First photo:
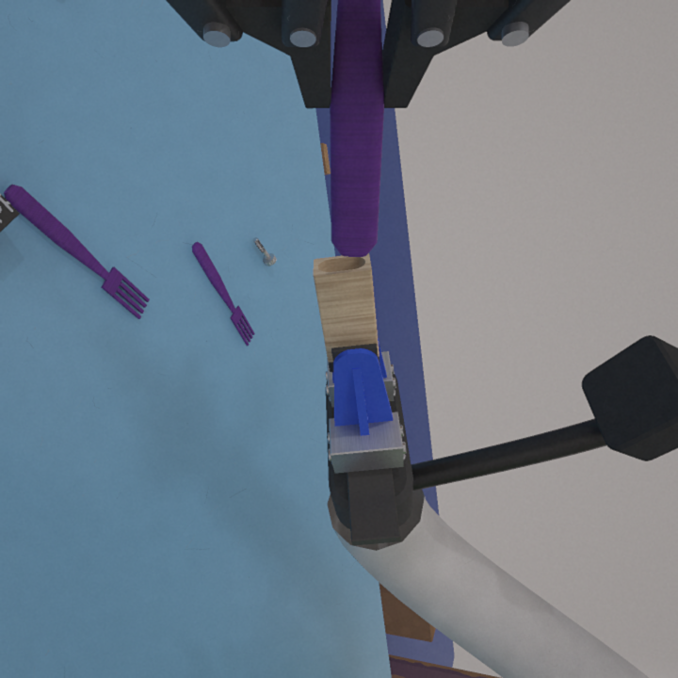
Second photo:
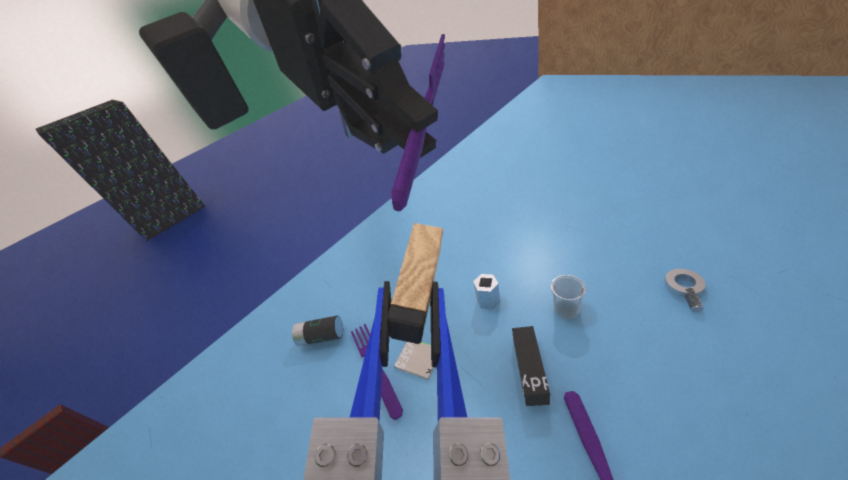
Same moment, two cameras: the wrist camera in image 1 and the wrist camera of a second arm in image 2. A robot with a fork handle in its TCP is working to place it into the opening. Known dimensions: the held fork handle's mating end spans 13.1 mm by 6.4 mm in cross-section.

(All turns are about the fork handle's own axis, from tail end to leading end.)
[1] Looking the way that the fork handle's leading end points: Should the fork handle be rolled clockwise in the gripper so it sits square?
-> No
